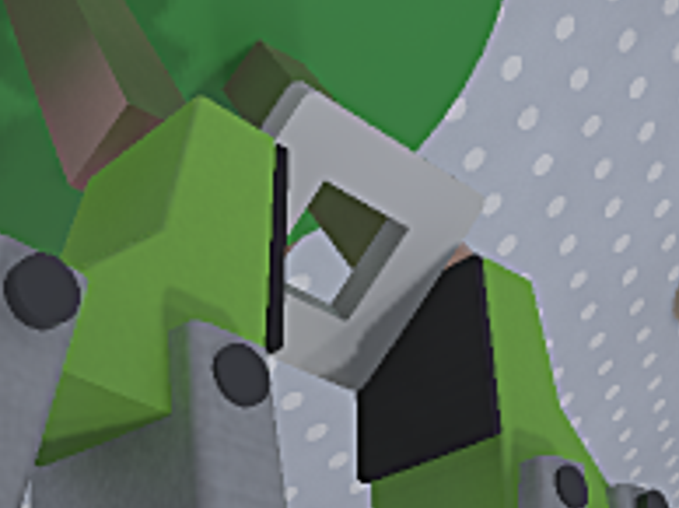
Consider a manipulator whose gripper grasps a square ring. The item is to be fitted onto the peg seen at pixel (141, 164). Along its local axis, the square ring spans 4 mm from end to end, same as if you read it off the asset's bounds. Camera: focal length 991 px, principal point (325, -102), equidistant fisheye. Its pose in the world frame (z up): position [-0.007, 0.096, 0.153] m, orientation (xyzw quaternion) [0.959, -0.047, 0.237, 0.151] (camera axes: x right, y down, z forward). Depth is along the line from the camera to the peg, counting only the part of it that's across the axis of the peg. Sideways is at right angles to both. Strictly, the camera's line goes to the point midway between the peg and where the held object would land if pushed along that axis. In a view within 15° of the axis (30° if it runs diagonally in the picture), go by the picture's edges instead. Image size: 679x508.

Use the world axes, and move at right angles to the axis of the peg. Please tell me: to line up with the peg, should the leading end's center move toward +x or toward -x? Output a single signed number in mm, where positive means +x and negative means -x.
-14.7
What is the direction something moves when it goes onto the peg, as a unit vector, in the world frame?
[0.05, 0.06, -1.00]
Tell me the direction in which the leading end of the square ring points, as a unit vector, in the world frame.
[0.06, -0.19, -0.98]
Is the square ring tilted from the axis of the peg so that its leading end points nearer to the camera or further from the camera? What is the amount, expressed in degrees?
14 degrees further
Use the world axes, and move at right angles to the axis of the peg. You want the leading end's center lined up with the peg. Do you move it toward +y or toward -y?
+y
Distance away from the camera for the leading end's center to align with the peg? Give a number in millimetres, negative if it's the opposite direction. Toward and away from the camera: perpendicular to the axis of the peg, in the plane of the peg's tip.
-11.4
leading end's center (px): (319, 237)
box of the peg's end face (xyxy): [69, 103, 211, 220]
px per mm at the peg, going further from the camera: 8.0
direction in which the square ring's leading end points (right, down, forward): [-0.40, -0.09, 0.91]
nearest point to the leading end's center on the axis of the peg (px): (172, 225)
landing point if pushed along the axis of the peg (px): (278, 180)
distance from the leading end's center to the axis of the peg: 16.0 mm
